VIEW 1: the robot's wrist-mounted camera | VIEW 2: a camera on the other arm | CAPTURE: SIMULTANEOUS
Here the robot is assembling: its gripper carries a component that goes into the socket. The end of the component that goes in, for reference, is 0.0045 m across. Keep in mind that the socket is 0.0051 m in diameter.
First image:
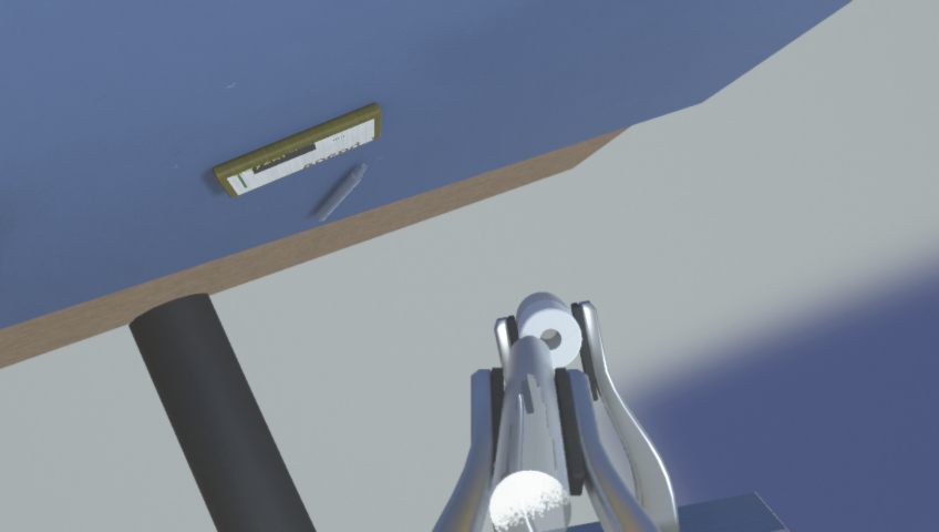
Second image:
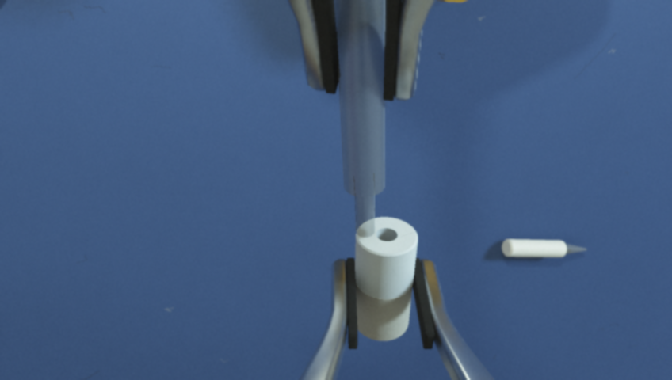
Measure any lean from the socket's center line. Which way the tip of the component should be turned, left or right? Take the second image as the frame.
It should be turned to the left.
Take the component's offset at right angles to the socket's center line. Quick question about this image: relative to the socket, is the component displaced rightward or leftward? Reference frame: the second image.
It's displaced leftward.
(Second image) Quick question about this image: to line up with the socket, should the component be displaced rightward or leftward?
It should be displaced rightward.
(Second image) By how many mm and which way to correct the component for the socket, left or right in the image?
5.0 mm right
